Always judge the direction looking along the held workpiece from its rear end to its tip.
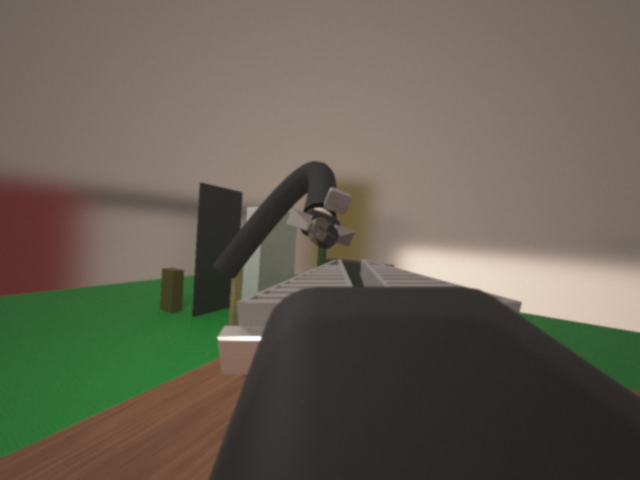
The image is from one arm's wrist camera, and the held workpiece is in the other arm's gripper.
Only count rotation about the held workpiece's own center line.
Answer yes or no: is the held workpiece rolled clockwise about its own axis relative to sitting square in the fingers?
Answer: No
